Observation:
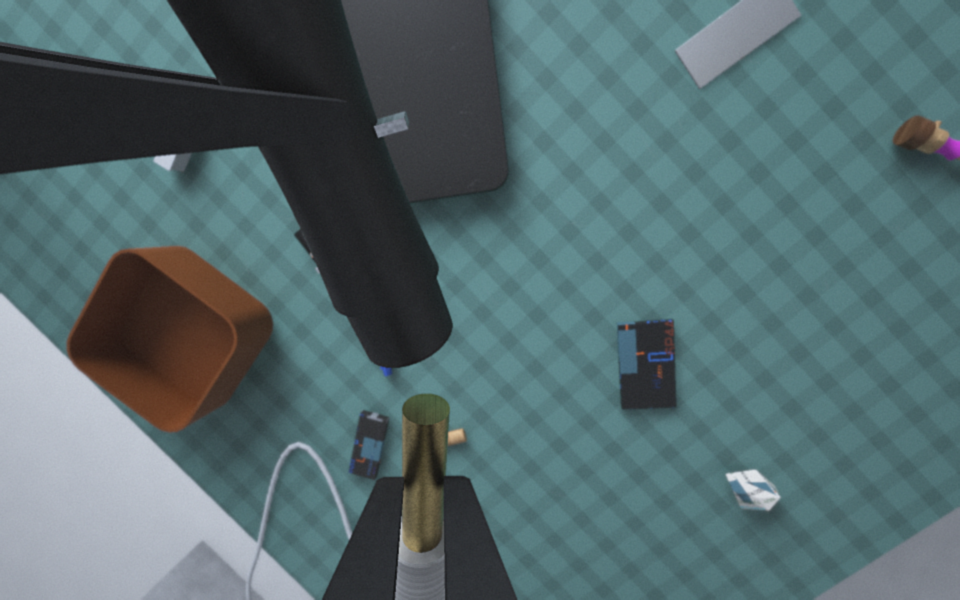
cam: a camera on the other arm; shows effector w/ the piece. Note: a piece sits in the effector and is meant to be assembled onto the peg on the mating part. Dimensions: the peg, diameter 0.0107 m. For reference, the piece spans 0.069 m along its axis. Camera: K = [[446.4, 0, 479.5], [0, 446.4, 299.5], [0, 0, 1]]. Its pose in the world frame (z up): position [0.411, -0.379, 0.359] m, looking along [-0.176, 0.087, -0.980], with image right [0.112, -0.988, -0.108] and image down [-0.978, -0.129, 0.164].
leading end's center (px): (409, 336)
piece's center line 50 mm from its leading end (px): (309, 109)
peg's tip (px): (426, 408)
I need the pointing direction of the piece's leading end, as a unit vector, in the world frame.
[-0.84, -0.29, -0.45]
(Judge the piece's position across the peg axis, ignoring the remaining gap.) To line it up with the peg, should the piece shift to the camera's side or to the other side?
the camera's side
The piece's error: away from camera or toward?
Away from the camera.
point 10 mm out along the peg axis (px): (427, 371)
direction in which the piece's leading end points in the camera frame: [0.24, 0.79, 0.57]
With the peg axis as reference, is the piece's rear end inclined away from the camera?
no
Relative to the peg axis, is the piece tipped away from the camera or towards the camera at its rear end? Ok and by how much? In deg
towards, 8°
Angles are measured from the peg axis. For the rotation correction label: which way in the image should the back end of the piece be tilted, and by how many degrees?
Right, 19°
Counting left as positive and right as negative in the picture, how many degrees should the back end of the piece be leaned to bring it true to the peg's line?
-19°
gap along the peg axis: 13.8 mm
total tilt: 21°
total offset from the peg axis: 9.3 mm
